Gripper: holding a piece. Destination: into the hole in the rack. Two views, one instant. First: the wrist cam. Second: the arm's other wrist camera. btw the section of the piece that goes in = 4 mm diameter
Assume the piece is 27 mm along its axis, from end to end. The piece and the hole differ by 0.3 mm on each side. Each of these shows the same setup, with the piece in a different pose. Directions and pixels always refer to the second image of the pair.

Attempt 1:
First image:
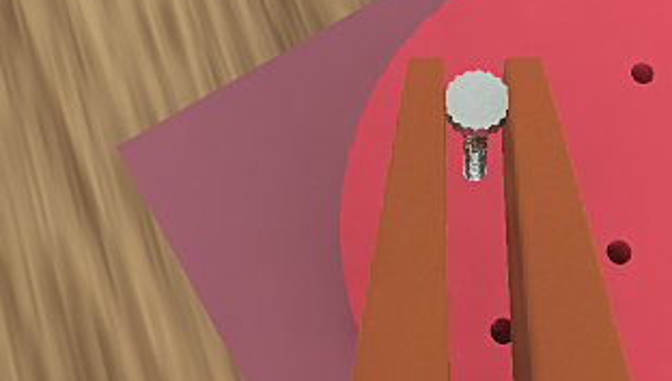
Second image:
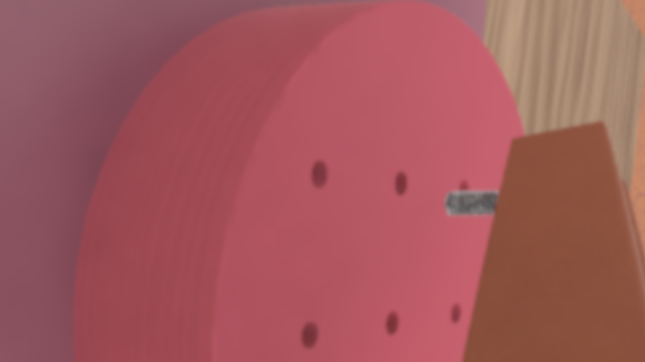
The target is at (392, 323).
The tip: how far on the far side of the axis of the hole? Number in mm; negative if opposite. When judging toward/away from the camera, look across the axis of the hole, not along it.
-19.6
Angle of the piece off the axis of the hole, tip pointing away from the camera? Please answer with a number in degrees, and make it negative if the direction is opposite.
-0.7
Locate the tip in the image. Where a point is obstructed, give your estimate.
(449, 203)
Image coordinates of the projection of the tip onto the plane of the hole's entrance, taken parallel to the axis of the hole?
(346, 196)
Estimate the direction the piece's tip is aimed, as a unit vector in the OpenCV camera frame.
[-0.93, 0.03, 0.36]

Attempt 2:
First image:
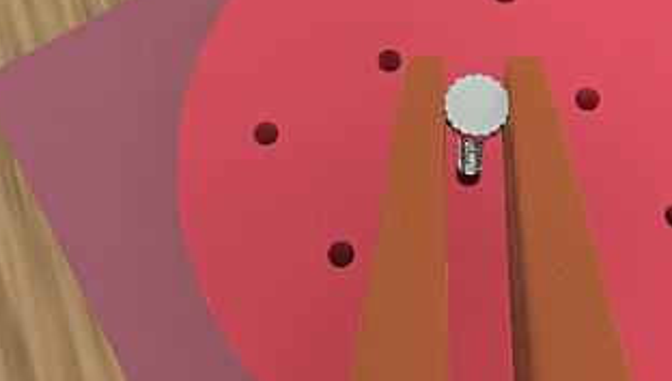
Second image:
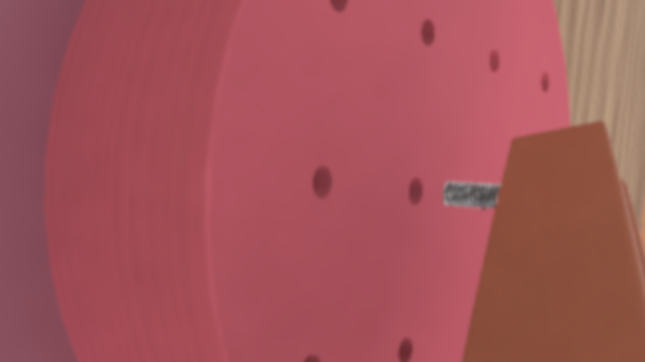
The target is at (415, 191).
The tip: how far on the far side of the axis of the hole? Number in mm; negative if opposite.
0.0
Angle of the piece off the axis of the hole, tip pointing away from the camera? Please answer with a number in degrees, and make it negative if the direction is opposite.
0.0
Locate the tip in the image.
(447, 193)
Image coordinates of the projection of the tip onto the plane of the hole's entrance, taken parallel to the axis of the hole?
(415, 191)
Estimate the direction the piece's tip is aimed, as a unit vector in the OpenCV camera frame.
[-0.92, -0.05, 0.39]

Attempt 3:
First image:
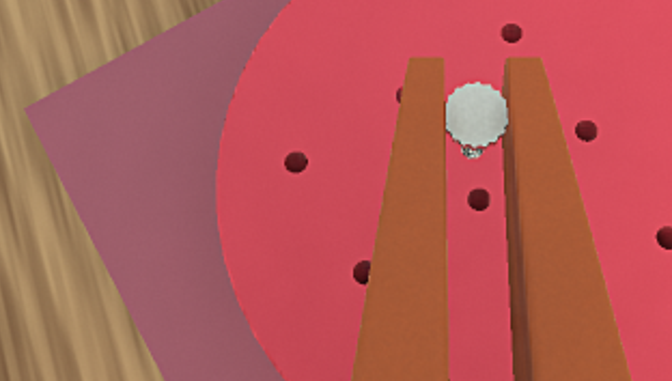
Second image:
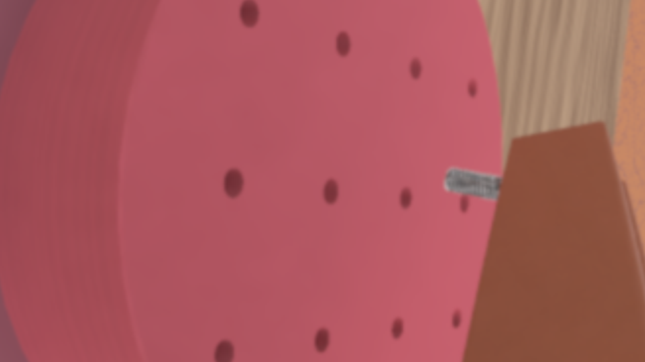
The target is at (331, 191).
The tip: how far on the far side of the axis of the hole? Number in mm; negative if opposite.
-0.5
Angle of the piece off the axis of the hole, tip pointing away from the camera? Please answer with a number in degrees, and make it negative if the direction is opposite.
+6.3
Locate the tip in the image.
(450, 179)
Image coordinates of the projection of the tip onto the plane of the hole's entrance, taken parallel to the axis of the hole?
(330, 172)
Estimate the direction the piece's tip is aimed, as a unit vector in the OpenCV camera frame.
[-0.86, -0.15, 0.48]
